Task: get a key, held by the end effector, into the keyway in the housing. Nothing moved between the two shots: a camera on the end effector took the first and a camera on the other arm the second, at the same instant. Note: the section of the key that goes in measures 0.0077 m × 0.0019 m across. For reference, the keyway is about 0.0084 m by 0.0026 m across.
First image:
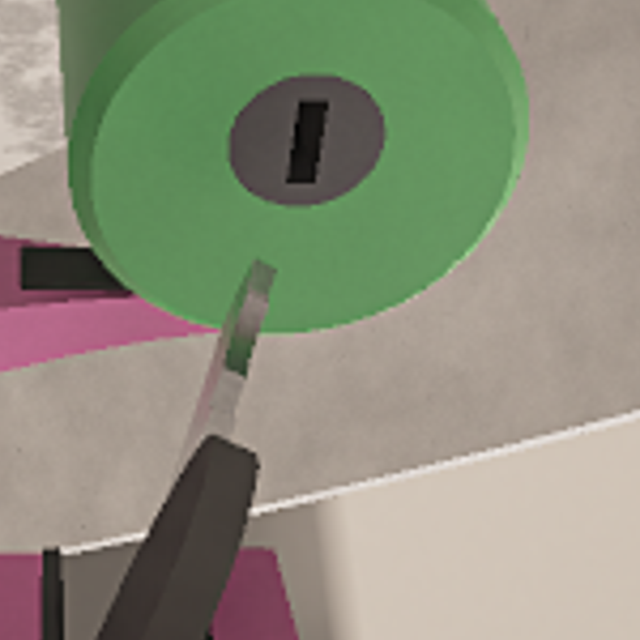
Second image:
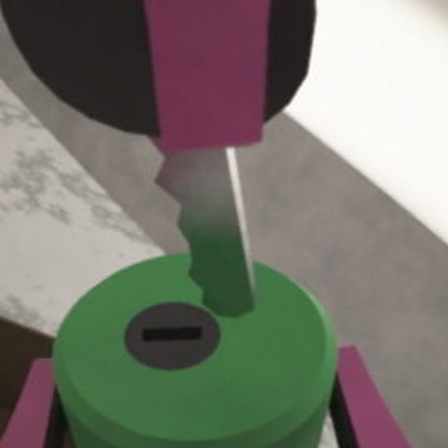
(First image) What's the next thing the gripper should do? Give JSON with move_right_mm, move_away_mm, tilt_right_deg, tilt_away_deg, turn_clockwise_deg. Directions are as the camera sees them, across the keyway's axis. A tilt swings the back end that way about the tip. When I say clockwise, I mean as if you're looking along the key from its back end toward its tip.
{"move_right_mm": 6.7, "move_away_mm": -5.6, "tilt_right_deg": 14, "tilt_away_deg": 14, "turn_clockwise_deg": -17}
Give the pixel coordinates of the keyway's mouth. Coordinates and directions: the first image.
[307, 142]
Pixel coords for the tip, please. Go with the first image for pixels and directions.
[258, 272]
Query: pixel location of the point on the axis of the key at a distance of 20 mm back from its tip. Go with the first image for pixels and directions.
[217, 409]
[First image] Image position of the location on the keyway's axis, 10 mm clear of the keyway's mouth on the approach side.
[328, 213]
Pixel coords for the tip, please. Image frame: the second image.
[227, 310]
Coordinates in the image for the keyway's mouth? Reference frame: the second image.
[172, 334]
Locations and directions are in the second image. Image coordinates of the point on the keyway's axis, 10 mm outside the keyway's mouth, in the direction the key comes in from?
[167, 280]
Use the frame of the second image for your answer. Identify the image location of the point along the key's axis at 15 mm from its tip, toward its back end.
[210, 242]
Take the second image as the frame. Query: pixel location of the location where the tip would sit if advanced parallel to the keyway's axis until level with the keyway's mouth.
[227, 355]
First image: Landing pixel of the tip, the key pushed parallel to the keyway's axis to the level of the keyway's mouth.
[244, 212]
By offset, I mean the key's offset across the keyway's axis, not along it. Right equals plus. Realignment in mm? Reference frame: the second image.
-7.5 mm
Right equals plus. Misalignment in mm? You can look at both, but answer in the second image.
7.5 mm
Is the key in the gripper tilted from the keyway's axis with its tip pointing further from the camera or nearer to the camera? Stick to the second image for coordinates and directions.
Further
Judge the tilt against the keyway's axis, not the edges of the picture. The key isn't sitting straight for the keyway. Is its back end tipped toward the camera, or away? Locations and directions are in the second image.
Toward
